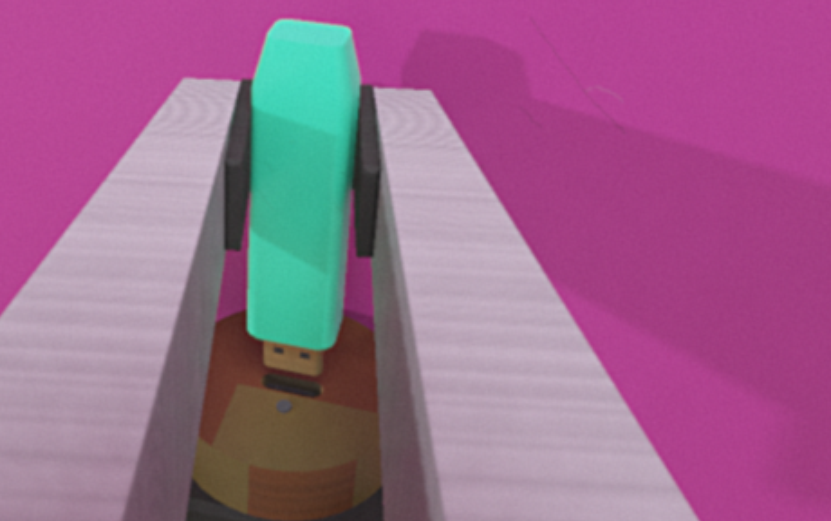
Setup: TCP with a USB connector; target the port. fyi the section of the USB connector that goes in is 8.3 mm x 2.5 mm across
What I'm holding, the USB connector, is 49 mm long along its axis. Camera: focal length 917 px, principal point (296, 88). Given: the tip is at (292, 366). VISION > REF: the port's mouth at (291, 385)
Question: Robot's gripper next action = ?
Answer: It's lined up and straight, so push it straight in.
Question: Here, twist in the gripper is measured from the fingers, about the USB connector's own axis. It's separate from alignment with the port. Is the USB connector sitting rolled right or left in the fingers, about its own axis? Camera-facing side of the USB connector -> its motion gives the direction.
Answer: Left
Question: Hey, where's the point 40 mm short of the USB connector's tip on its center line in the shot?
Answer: (306, 102)
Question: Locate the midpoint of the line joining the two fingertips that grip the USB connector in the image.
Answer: (305, 121)
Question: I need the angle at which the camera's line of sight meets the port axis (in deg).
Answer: 47°
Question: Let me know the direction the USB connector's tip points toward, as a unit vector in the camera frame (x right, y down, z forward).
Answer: [-0.04, 0.90, 0.42]
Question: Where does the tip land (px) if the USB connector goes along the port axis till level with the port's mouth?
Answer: (291, 385)
